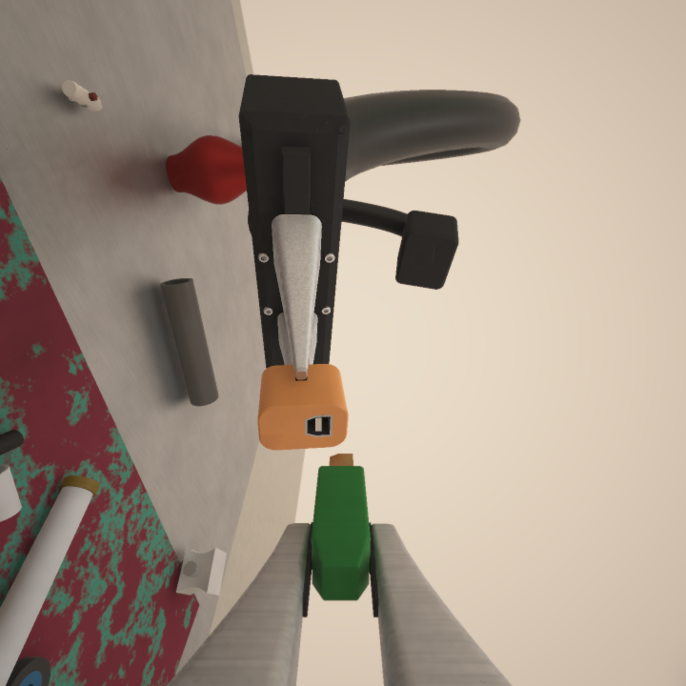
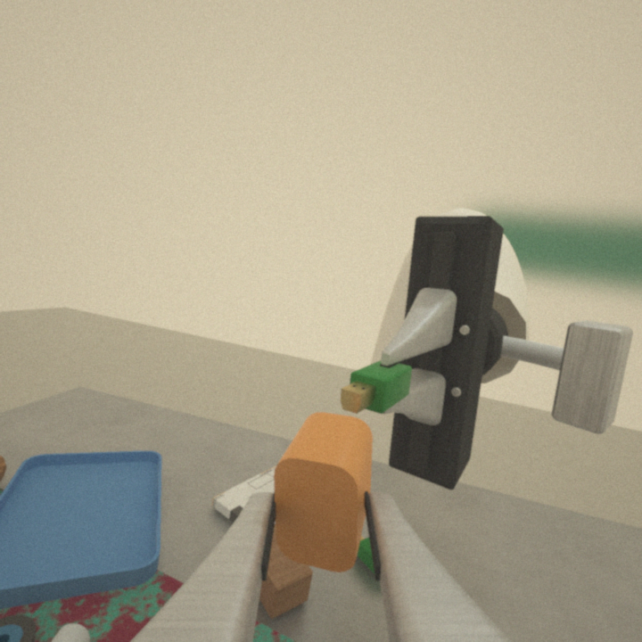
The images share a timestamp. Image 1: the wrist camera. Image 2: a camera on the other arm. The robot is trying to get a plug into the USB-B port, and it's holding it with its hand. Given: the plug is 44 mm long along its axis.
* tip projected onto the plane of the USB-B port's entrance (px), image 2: [338, 426]
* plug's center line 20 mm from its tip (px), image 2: [375, 387]
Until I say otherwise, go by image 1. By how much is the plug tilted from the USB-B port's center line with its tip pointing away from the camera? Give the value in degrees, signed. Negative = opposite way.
18
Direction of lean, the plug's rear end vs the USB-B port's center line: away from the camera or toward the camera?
toward
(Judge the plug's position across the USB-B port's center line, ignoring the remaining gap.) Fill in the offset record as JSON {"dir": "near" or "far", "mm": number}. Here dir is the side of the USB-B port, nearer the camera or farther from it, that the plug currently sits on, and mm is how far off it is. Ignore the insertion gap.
{"dir": "far", "mm": 1.3}
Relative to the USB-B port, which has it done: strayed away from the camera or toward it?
away
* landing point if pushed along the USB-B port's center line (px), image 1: [335, 426]
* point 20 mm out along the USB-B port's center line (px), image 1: [322, 473]
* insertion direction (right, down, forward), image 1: [-0.12, -0.54, 0.83]
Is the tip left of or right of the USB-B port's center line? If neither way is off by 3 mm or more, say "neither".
right
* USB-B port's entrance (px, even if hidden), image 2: [340, 444]
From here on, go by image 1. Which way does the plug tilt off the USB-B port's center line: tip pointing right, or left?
right
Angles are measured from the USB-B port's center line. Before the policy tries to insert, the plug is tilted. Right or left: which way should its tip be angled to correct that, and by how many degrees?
Left, 5 degrees
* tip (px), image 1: [341, 464]
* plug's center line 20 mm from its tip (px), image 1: [341, 505]
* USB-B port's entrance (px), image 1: [318, 426]
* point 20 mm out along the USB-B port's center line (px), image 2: [353, 413]
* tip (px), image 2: [350, 401]
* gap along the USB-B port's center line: 16.6 mm
